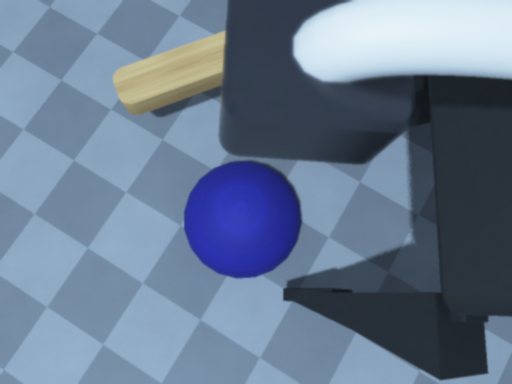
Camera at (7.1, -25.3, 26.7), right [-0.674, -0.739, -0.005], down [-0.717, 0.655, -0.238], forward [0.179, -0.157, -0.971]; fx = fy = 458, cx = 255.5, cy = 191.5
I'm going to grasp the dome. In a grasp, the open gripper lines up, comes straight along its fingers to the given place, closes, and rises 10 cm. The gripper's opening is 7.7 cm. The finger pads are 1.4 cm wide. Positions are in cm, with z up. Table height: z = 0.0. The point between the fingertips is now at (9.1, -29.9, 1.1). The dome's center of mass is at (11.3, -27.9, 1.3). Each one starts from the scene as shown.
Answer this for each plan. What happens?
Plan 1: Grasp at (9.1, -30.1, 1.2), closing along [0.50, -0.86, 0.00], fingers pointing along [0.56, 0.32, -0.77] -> A finger catches its edge, and pushes it aside.
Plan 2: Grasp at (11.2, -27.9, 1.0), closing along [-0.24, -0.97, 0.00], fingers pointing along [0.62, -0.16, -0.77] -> It's held firmly, and lifts cleanly.
